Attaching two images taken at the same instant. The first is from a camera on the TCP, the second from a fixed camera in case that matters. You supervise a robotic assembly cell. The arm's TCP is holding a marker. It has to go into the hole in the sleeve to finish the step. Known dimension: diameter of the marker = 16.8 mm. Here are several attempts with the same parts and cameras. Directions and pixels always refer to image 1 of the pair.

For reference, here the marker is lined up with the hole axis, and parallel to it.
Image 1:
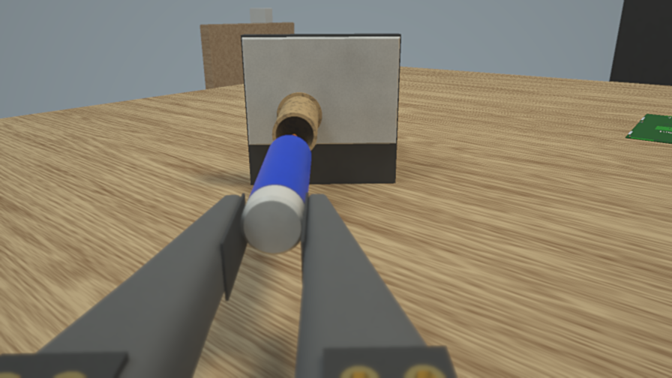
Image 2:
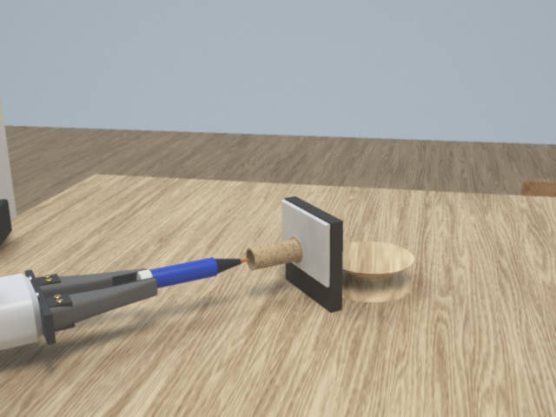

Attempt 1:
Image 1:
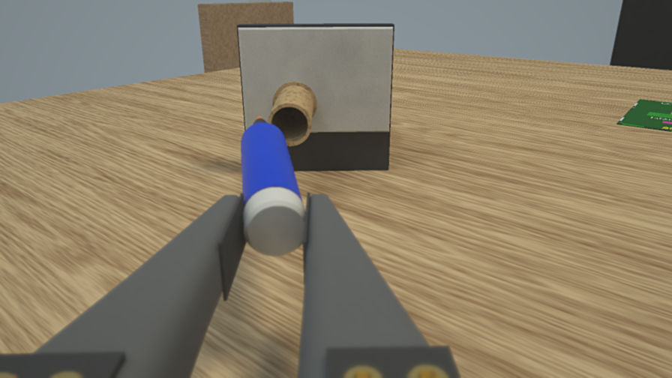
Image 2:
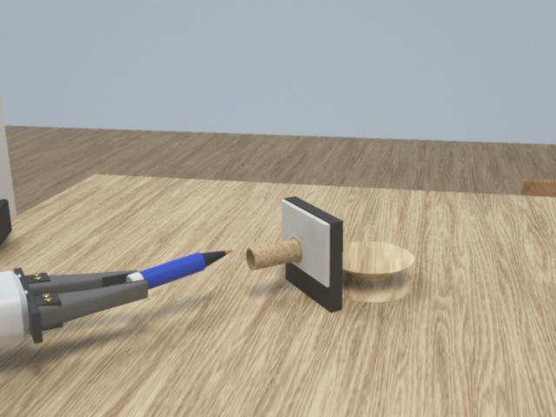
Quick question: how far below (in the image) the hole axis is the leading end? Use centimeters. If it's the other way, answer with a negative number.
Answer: -0.64

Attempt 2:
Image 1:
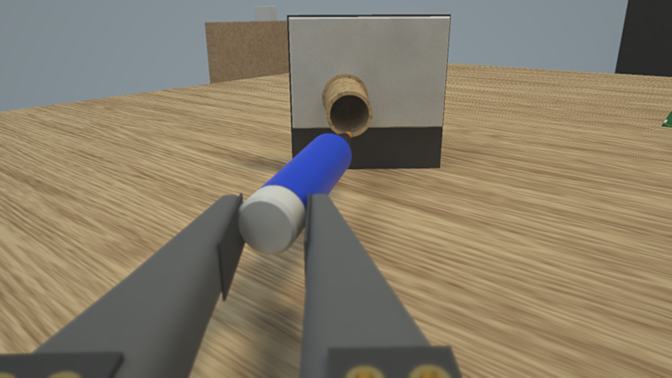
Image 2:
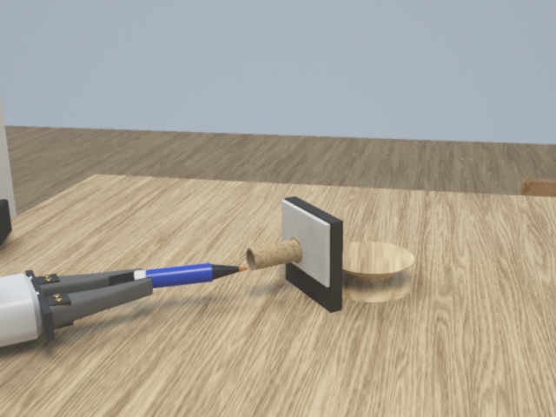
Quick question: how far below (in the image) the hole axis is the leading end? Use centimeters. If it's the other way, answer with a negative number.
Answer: 0.80

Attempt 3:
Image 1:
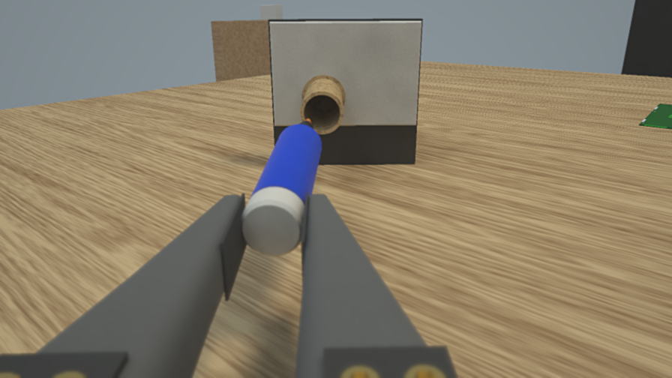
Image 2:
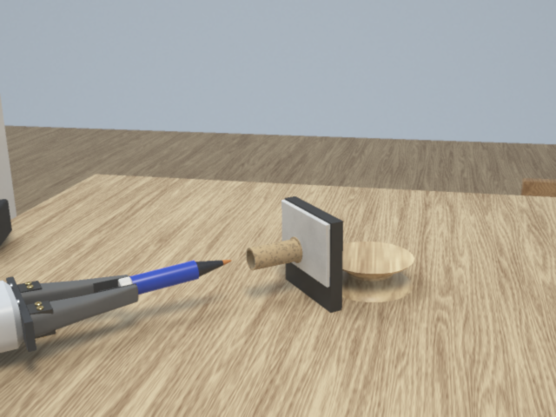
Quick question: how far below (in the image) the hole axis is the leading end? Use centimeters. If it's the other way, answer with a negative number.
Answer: 0.01

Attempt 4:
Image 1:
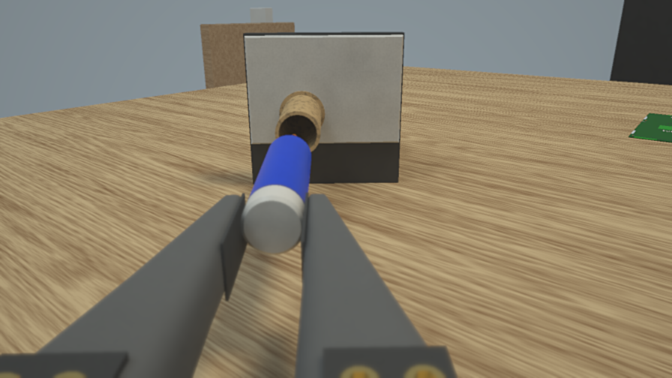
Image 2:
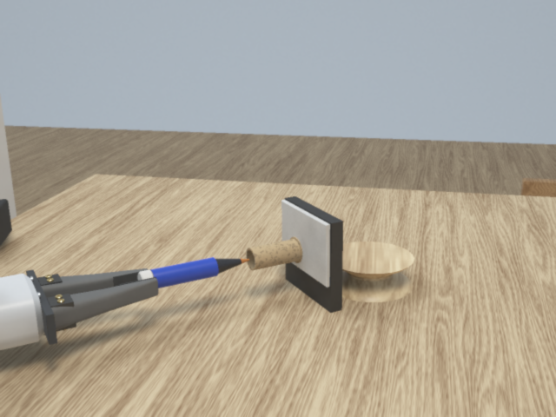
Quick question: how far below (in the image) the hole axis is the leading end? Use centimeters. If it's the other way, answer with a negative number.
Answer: 0.09

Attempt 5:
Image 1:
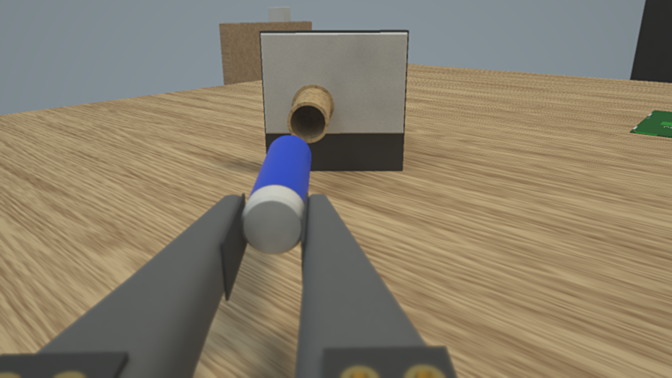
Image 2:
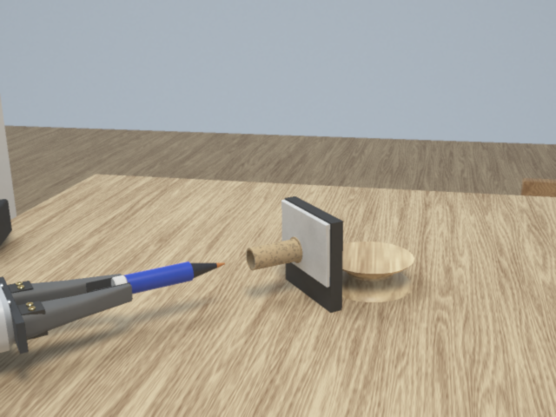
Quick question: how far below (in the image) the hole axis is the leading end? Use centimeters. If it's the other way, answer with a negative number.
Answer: 0.11
